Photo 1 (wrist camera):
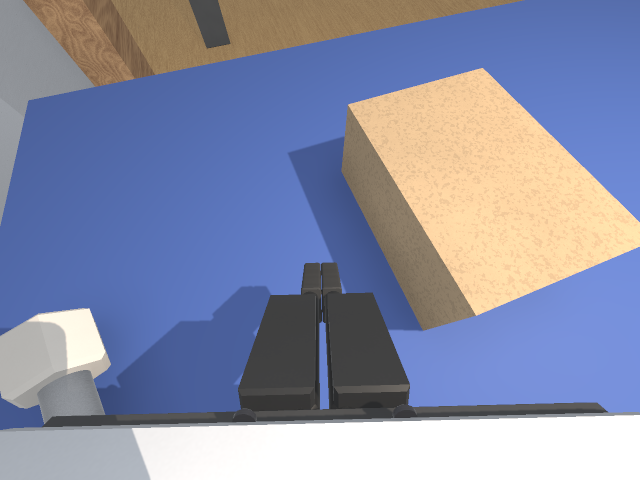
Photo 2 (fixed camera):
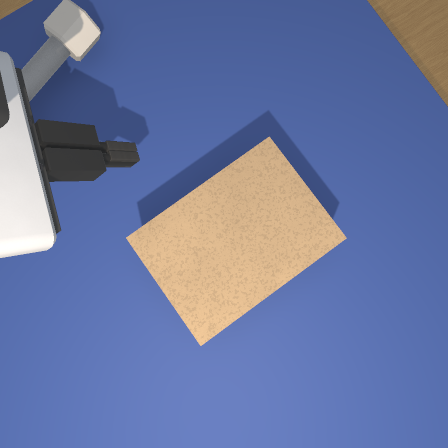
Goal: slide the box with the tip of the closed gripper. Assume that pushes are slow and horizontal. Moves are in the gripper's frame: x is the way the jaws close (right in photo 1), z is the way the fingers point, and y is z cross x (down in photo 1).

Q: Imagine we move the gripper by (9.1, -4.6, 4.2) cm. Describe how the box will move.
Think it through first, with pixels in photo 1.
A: The push goes from (321, 277) to (458, 181).
In photo 1, it goes mostly right.
The center of mass is at (453, 195). Projected to the push's height, it's at (472, 171).
The push's line passes through the center of mass.
Pushing right, through the center of mass, slides it with almost no turn.
Answer: It slides along with almost no turn.

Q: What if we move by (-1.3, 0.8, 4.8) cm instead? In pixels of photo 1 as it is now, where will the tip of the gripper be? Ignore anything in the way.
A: (303, 259)

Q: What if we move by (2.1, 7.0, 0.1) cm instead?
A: (356, 375)

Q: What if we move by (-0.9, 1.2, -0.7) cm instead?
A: (304, 304)

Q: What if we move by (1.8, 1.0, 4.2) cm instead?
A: (346, 263)

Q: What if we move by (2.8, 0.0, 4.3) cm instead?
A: (360, 250)

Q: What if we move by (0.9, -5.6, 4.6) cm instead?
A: (332, 167)

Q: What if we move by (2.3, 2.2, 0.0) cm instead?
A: (361, 311)
